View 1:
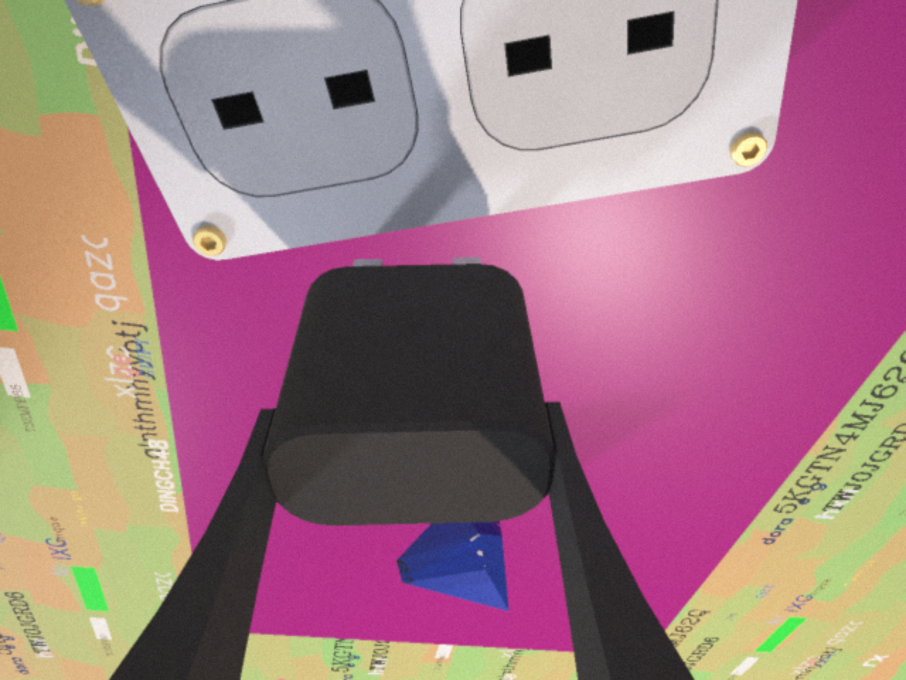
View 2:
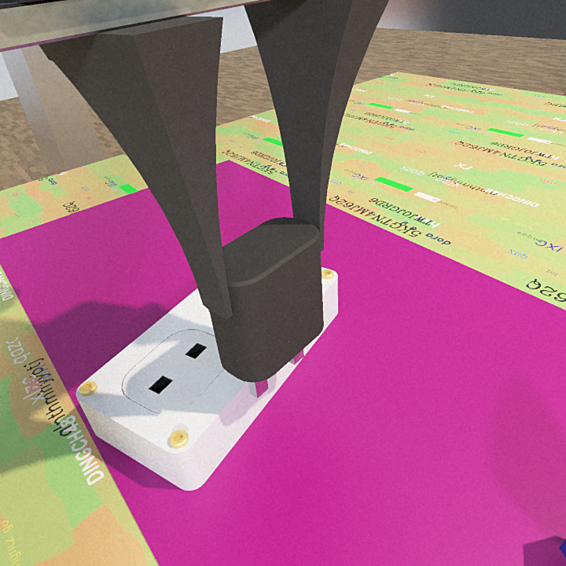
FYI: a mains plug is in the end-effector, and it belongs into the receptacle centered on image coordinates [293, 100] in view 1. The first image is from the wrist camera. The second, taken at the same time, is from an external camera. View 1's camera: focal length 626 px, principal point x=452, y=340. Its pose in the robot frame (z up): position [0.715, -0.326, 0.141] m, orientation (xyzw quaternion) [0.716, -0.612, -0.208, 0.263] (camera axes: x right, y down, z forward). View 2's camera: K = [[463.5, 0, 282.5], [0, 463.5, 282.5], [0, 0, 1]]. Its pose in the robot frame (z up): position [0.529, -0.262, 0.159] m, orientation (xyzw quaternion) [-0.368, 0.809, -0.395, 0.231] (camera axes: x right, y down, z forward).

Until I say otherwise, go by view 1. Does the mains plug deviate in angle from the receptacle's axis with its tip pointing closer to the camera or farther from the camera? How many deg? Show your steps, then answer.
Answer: If it were straight, the mains plug would be seen about 32° from end-on
It's seen about 32° from end-on
Its tail end leans 32 - 32 = 0°
Final answer: 0°

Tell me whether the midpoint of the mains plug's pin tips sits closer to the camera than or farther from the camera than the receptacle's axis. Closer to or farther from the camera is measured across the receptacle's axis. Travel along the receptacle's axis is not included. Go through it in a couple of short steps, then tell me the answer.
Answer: View 1: tip at x=417, y=264, receptacle at x=293, y=100
View 2: tip at x=278, y=375, receptacle at x=179, y=367
Let g be the gap along the axis, d the offset away from view 1's camera, and s the offset to the right in view 1
s ≈ 31.1 mm
In view 1 it looks 16.7 mm out along the axis: 0.37 g + 0.88 d - 0.3 s = 16.7
In view 2 it looks -15.7 mm out along the axis: 0.73 g - 0.67 d + 0.13 s = -15.7
Solving: g = 0.1 mm, d = 29.5 mm
Final answer: farther

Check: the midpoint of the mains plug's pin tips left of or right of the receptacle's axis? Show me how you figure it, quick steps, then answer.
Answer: Tip at x=417, y=264, receptacle at x=293, y=100
Gap along the axis ≈ 0.1 mm
Pushed straight in, it lands at x=417, y=264
Its miss has a component of 152.4 px right
Scale that way ≈ 4.9 px/mm
Offset = 152.4 / 4.9 = 31.1 mm
Final answer: right

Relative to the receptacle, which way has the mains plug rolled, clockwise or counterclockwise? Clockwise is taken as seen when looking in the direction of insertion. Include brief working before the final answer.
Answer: Across its tip, its midline runs from x=355, y=266 to x=480, y=263
Matched to the receptacle, that would run from x=357, y=274 to x=479, y=254
So it's rolled about 9° clockwise
Final answer: clockwise
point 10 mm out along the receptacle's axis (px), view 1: x=283, y=119
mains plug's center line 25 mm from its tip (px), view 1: x=415, y=333
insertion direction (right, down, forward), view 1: [-0.03, -0.63, 0.77]
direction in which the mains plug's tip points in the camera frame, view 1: [-0.03, -0.63, 0.77]
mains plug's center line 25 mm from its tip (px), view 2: x=272, y=328
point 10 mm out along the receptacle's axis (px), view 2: x=173, y=349
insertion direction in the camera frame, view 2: [0.08, 0.81, 0.58]
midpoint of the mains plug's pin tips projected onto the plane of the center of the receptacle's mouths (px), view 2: x=278, y=375

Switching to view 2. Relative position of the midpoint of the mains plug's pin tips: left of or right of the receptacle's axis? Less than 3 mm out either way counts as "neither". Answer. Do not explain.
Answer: right

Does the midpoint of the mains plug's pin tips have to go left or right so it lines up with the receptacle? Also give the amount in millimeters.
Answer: 38.8 mm left
